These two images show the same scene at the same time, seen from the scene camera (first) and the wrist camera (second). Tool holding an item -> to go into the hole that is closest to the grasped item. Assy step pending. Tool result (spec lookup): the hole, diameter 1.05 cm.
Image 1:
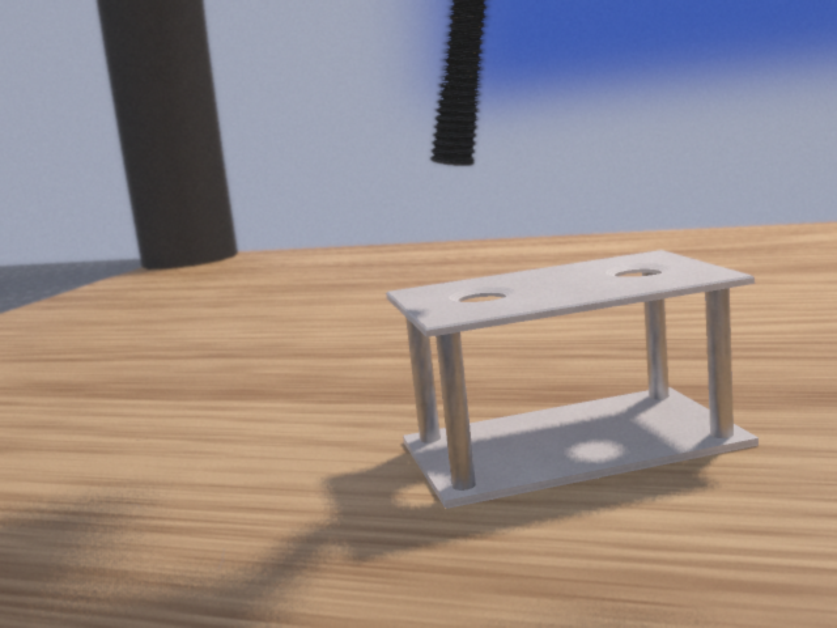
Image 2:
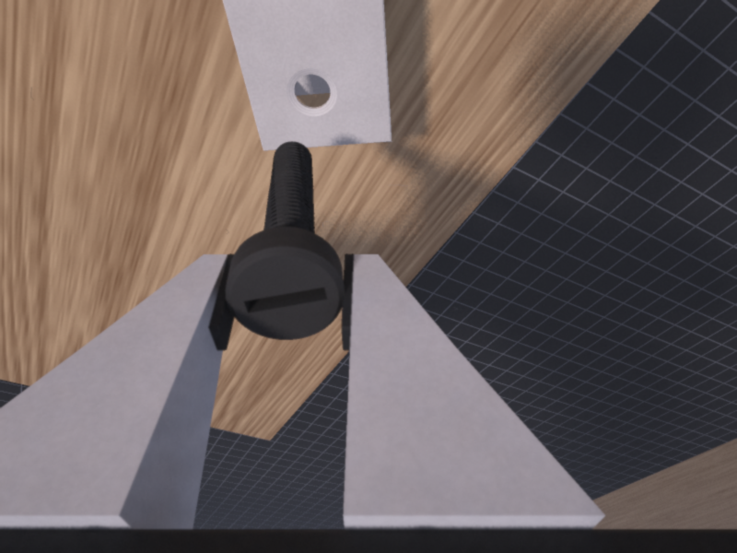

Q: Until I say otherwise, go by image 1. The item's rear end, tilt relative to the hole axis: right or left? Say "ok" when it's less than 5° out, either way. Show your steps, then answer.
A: Leading end at (451, 162)
30 mm back along its center line: (467, 15)
If it were straight, that would be at (437, 15)
The difference has a component of 30.3 px right
At about 4.91 px/mm, that's 30.3 / 4.91 = 6.2 mm
Its rear end leans asin(6.2 / 30) = 12° that way, so its leading end points left
So: right

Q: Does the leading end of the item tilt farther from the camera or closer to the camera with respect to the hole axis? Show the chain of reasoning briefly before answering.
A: If it were straight, the item would be seen about 86° from end-on
It's seen about 82° from end-on
Its rear end leans 86 - 82 = 4° closer to the camera, so its leading end points farther from the camera
So: farther

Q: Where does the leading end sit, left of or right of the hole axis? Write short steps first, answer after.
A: Leading end at (451, 162), hole at (481, 294)
Gap along the axis ≈ 28.6 mm
Pushed straight in, it lands at (464, 293)
Its miss has a component of 16.7 px left
Scale that way ≈ 4.58 px/mm
Offset = 16.7 / 4.58 = 3.6 mm
So: left

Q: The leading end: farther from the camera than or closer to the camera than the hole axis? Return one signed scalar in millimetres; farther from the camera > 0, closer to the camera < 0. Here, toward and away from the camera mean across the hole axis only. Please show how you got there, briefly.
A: Image 1: leading end at (451, 162), hole at (481, 294)
Image 2: leading end at (293, 159), hole at (312, 93)
Let g be the gap along the axis, d the offset away from image 1's camera, and s the offset to the right in image 1
s ≈ -3.6 mm
In image 1 it looks 28.5 mm out along the axis: 0.98 g + 0.21 d = 28.5
In image 2 it looks -2.1 mm across the axis (right is positive): -1.0 d - 0.05 s = -2.1
Solving: g = 28.6 mm, d = 2.3 mm
So: 2.3
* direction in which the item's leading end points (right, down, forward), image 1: [-0.10, 0.95, 0.30]
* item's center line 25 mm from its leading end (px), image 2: (290, 204)
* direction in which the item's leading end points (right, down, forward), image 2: [-0.10, -0.58, 0.81]
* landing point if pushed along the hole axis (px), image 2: (303, 103)

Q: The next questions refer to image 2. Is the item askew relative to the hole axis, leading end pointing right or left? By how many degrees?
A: 3° left
